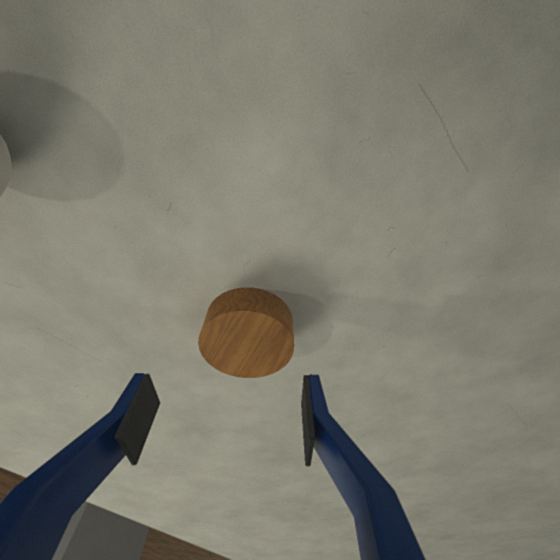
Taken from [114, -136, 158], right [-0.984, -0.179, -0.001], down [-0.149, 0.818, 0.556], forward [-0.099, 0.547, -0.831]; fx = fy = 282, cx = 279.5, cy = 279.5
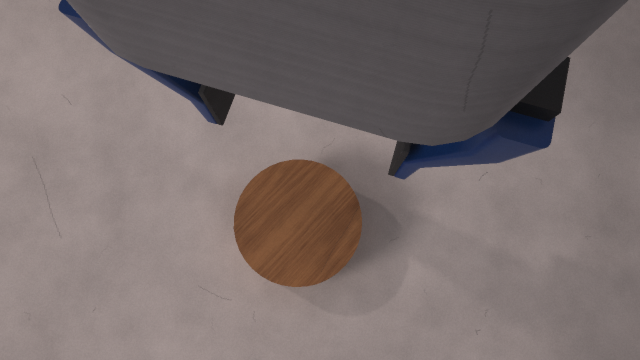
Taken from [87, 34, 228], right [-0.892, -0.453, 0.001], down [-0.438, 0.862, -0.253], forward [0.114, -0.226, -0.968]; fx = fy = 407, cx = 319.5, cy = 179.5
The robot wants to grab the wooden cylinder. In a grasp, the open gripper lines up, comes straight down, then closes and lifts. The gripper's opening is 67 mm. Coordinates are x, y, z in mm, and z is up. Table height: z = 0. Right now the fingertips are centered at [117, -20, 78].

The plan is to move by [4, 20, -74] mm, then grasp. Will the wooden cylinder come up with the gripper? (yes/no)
no
